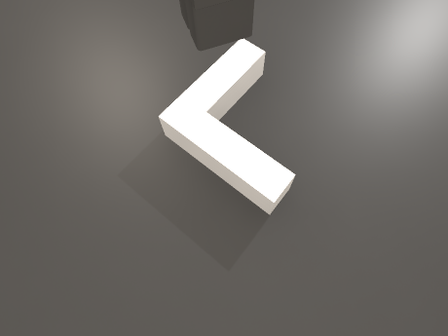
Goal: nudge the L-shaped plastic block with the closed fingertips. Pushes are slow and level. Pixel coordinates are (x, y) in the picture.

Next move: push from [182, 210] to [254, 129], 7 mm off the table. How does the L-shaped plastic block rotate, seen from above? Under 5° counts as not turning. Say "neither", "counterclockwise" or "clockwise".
counterclockwise
